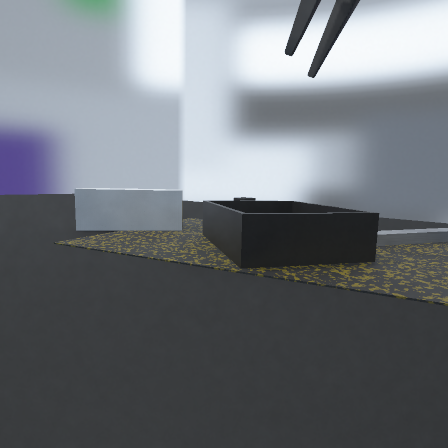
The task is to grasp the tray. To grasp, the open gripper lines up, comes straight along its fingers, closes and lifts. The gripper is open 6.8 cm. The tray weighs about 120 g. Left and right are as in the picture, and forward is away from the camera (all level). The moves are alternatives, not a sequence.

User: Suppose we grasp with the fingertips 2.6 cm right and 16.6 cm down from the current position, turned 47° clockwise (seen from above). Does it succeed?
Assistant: Yes.

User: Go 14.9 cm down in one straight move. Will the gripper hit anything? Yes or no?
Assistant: Yes

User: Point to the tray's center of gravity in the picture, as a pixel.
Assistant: [273, 232]

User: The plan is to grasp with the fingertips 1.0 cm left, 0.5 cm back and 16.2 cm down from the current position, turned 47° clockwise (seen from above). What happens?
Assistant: A finger hits the tray on the way in.

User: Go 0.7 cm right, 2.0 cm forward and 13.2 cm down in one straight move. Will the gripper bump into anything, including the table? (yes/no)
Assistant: no

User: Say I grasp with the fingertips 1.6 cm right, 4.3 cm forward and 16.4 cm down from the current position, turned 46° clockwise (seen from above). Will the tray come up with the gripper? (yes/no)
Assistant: yes

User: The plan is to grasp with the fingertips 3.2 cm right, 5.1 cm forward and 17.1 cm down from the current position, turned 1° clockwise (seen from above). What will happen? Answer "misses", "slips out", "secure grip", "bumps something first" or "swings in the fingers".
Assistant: bumps something first

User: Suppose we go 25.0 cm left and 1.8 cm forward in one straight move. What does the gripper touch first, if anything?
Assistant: Nothing

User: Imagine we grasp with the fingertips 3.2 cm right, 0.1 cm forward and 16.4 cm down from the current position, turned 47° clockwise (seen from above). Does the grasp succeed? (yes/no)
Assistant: yes
